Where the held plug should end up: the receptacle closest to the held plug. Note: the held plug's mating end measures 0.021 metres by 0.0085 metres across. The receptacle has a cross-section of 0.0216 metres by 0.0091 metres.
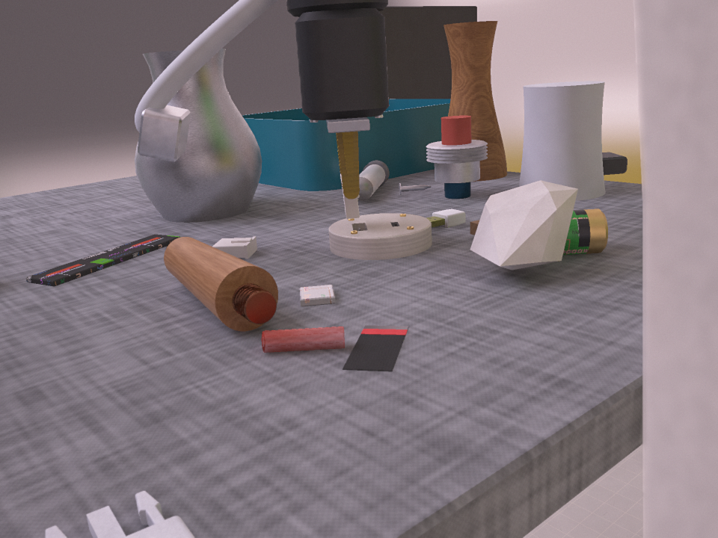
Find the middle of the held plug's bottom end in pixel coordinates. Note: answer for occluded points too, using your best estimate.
[352, 213]
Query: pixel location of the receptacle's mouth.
[359, 226]
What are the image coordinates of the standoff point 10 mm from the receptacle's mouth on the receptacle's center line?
[358, 211]
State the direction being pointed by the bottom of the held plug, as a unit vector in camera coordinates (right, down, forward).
[0.11, 0.91, 0.40]
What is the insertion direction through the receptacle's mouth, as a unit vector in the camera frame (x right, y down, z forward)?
[0.07, 0.95, 0.29]
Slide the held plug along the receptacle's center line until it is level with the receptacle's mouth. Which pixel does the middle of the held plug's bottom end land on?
[353, 227]
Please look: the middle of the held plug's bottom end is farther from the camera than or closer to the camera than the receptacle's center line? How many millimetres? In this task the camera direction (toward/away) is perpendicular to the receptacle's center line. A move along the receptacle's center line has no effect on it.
Unclear from this view: somewhere between 2.0 mm closer and 10.0 mm farther. I'd look again from closer, or from another side.
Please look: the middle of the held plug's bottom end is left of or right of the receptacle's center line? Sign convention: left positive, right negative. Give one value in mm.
4.2
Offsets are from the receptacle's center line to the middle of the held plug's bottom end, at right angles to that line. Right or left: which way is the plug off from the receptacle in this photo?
It's off to the left.
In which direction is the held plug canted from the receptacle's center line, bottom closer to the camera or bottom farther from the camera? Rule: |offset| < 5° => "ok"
farther
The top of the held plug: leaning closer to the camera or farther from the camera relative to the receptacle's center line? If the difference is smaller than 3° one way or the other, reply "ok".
closer
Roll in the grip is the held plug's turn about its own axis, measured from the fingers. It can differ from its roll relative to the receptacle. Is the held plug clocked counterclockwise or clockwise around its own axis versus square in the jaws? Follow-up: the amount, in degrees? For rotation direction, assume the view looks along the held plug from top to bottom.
0°
